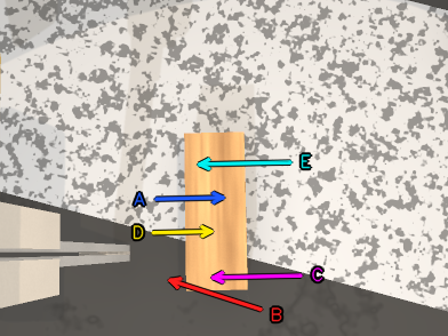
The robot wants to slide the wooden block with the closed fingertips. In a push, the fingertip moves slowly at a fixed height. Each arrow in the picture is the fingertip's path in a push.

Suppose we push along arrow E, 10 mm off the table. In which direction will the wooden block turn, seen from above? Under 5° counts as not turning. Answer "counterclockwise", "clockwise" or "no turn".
counterclockwise
